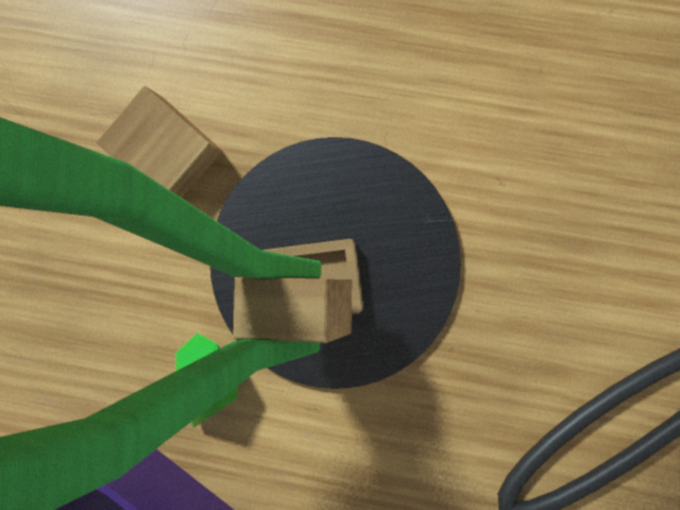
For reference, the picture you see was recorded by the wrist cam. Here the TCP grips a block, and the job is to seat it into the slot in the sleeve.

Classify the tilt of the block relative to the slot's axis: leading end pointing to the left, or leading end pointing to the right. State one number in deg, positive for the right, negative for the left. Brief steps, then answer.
Leading end at (311, 305)
30 mm back along its center line: (279, 309)
If it were straight, that would be at (297, 318)
The difference has a component of 18.5 px to the left
At about 3.72 px/mm, that's 18.5 / 3.72 = 5.0 mm
Its rear end leans asin(5.0 / 30) = 10° that way, so its leading end points to the right
=> 10

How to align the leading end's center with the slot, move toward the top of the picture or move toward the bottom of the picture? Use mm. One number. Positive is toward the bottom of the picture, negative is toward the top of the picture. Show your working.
Leading end at (311, 305), slot at (307, 282)
Gap along the axis ≈ 17.4 mm
Pushed straight in, it lands at (317, 299)
Its miss has a component of 17.0 px toward the bottom of the picture
Scale that way ≈ 2.89 px/mm
Offset = 17.0 / 2.89 = 5.9 mm
=> -5.9

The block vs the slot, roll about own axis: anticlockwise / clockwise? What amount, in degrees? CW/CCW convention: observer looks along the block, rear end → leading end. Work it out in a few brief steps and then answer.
Across its leading end, its midline runs from (311, 329) to (312, 280)
Matched to the slot, that would run from (314, 329) to (309, 280)
So it's rolled about 8° clockwise
=> 8 deg clockwise

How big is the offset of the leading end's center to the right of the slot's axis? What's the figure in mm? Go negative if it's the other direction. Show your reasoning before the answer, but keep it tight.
Leading end at (311, 305), slot at (307, 282)
Gap along the axis ≈ 17.4 mm
Pushed straight in, it lands at (317, 299)
Its miss has a component of 10.2 px to the right
Scale that way ≈ 2.88 px/mm
Offset = 10.2 / 2.88 = 3.5 mm
=> 3.5

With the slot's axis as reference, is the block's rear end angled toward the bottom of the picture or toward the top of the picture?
up

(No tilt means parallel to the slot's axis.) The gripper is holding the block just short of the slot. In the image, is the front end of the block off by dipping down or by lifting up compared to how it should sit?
down
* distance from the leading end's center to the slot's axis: 6.9 mm
